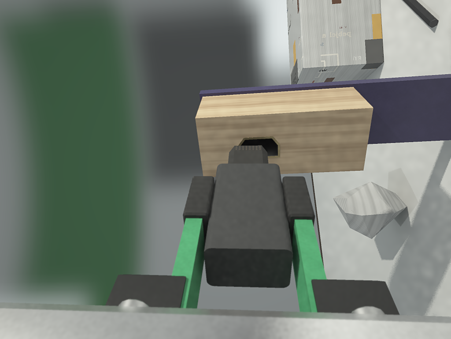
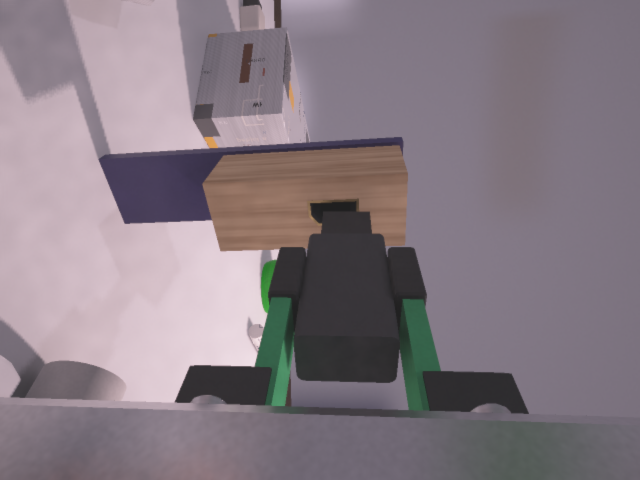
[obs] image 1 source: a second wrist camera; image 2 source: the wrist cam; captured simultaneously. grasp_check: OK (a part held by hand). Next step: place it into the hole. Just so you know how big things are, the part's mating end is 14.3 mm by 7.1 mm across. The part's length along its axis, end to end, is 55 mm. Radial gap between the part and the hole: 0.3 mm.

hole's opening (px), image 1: (258, 147)
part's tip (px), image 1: (248, 153)
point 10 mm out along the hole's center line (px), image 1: (259, 160)
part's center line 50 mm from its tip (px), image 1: (247, 253)
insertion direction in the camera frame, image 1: [0.05, -0.51, 0.86]
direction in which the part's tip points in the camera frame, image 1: [0.06, -0.53, 0.85]
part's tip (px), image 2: (346, 221)
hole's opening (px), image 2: (333, 212)
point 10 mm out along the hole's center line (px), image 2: (332, 228)
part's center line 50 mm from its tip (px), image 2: (346, 341)
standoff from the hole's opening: 5.1 mm
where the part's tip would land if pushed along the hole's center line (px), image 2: (346, 213)
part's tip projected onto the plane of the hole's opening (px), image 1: (248, 147)
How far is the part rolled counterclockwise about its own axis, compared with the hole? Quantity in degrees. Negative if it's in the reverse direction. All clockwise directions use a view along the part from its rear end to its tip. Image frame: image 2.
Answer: -3
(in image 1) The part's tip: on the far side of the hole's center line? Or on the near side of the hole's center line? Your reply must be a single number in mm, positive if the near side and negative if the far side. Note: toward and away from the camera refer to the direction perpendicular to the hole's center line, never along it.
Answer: 0.5
